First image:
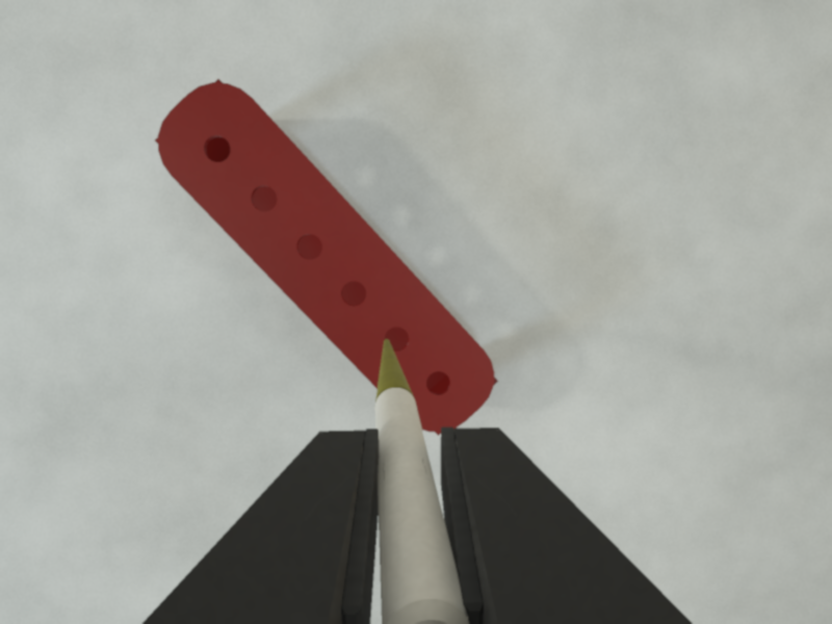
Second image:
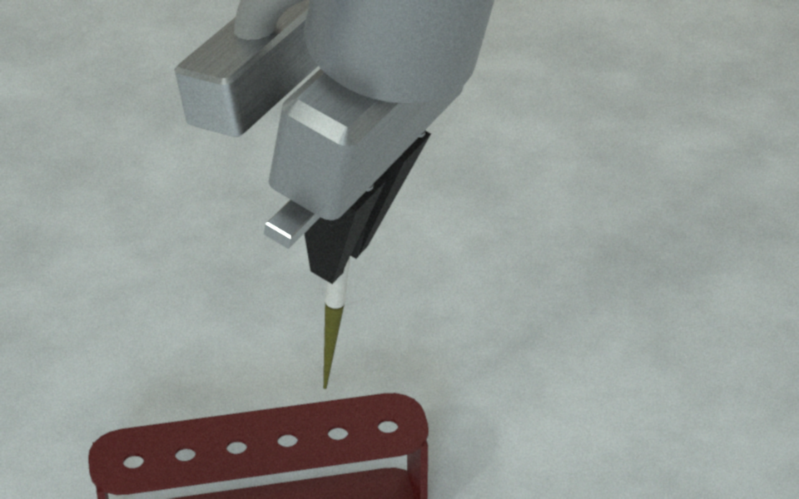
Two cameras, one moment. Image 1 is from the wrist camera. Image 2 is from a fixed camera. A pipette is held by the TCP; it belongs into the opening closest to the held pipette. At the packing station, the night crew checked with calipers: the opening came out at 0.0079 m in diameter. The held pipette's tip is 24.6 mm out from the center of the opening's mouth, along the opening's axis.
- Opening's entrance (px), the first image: (396, 339)
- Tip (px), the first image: (386, 341)
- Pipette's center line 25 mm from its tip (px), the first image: (390, 371)
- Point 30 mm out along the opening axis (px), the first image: (397, 358)
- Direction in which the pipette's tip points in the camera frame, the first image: [-0.10, -0.20, 0.97]
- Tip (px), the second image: (324, 387)
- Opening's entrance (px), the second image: (337, 432)
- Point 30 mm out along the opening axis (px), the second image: (336, 376)
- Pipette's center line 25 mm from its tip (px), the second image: (330, 339)
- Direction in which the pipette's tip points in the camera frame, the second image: [-0.11, 0.77, 0.63]
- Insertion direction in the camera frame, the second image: [0.00, 0.78, 0.63]
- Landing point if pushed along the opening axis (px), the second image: (326, 433)
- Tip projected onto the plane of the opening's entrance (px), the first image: (387, 328)
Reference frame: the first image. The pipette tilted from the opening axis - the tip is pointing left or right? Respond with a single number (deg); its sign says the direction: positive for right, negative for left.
-3
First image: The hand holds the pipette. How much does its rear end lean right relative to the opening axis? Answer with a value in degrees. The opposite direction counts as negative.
3
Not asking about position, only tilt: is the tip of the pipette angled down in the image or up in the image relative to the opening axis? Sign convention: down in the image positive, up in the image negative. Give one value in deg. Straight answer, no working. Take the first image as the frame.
-6
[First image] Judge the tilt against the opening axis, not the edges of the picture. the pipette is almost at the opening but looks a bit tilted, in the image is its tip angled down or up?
its tip is angled up.
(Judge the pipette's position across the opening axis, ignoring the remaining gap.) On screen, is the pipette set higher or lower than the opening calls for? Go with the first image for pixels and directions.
higher
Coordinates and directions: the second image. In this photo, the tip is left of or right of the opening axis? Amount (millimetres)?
4.4 mm left
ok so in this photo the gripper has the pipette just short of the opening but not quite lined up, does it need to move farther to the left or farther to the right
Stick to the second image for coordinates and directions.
farther to the right
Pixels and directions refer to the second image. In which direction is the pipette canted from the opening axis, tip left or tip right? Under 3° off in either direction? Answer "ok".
Left
